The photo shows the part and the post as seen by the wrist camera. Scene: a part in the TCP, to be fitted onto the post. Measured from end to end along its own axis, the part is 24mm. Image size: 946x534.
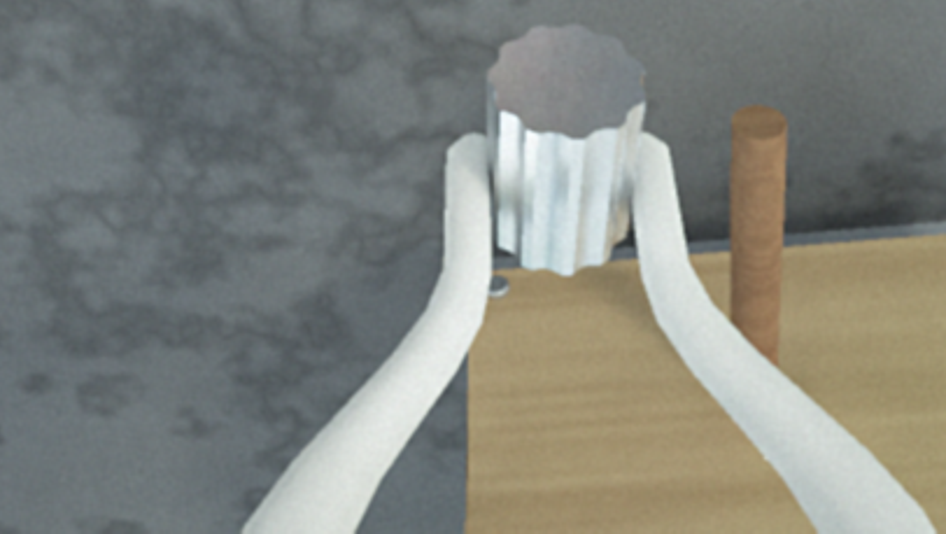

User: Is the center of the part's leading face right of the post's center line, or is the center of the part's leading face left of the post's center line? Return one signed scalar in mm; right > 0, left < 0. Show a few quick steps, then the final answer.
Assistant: Leading end at (557, 213), post at (759, 122)
Gap along the axis ≈ 12.5 mm
Pushed straight on, it lands at (564, 287)
Its miss has a component of 197.9 px left
Scale that way ≈ 7.25 px/mm
Offset = 197.9 / 7.25 = 27.3 mm
Final answer: -27.3

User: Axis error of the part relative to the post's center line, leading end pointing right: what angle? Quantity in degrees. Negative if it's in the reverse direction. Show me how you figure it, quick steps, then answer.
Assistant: Leading end at (557, 213)
20 mm back along its center line: (565, 101)
If it were straight, that would be at (545, 81)
The difference has a component of 21.9 px right
At about 8.85 px/mm, that's 21.9 / 8.85 = 2.5 mm
Its tail end leans asin(2.5 / 20) = 7° that way, so its leading end points left
Final answer: -7

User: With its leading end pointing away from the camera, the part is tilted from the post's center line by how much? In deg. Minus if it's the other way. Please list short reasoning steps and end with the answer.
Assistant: Leading end at (557, 213)
20 mm back along its center line: (565, 101)
If it were straight, that would be at (545, 81)
The difference has a component of 17.5 px toward the camera
At about 5.47 px/mm, that's 17.5 / 5.47 = 3.2 mm
Its tail end leans asin(3.2 / 20) = 9° that way, so its leading end points away from the camera
Final answer: 9

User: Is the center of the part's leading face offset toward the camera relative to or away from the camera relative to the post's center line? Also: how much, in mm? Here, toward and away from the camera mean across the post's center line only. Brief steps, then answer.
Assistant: Leading end at (557, 213), post at (759, 122)
Gap along the axis ≈ 12.5 mm
Pushed straight on, it lands at (564, 287)
Its miss has a component of 165.5 px toward the camera
Scale that way ≈ 5.0 px/mm
Offset = 165.5 / 5.0 = 33.1 mm
Final answer: 33.1 mm toward

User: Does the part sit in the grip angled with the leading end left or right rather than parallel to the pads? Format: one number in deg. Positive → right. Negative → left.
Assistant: 0

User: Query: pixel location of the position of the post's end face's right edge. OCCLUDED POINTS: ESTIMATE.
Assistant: (787, 122)

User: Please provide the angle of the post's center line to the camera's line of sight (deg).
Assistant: 51

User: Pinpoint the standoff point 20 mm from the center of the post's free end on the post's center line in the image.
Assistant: (761, 10)
